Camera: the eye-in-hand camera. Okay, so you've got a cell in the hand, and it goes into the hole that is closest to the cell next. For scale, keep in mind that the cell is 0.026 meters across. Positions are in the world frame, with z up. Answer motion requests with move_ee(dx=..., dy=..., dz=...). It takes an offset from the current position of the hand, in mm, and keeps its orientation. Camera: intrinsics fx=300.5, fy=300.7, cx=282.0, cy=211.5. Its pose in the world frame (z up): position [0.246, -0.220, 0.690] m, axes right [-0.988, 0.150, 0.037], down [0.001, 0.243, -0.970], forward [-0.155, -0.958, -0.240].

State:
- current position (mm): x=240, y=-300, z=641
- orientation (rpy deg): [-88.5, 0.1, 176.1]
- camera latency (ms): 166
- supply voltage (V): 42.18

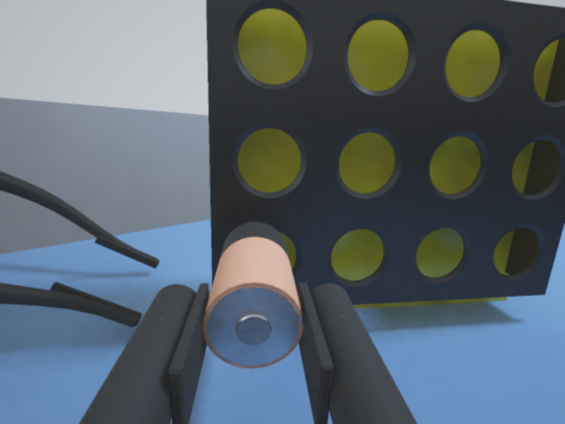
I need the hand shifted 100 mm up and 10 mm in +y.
move_ee(dx=0, dy=10, dz=100)
